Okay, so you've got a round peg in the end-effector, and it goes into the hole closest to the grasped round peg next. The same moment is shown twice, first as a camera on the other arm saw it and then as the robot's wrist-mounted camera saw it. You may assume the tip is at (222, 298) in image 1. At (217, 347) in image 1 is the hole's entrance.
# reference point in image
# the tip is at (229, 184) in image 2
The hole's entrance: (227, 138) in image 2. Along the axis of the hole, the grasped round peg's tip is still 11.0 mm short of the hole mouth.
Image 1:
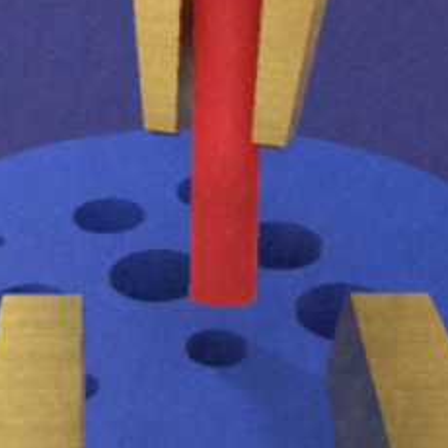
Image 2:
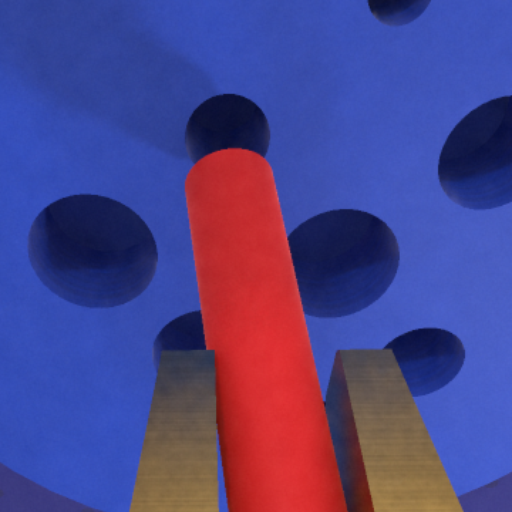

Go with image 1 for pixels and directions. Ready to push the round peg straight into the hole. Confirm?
Not yet. Swing the round peg's tail end 21° towards the camera, pivoting on its tip. Move the round peg 0.9 mm left and 2.7 mm towards the camera. Then push it straight in.
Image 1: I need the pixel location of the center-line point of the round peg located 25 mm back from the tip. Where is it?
(225, 178)
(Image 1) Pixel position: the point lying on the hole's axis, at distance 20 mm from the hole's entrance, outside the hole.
(219, 268)
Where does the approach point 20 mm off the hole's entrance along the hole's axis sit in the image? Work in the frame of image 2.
(234, 192)
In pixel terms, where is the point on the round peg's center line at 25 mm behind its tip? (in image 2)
(252, 318)
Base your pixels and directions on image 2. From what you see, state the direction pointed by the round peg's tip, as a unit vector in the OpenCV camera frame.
[-0.12, -0.88, 0.45]
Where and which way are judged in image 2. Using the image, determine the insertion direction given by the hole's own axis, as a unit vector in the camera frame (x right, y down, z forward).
[-0.03, -0.68, 0.74]
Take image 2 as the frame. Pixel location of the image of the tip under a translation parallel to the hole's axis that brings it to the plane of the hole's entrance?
(225, 155)
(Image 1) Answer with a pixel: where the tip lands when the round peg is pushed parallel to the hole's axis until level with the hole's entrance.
(221, 340)
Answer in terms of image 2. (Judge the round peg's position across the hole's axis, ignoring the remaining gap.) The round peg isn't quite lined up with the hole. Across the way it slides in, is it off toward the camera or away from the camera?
away
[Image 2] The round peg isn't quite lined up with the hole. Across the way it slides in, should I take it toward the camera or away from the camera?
toward
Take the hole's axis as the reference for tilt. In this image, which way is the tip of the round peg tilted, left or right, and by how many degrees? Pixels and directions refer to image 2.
Left, 3 degrees
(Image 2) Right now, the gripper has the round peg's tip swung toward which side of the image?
Left
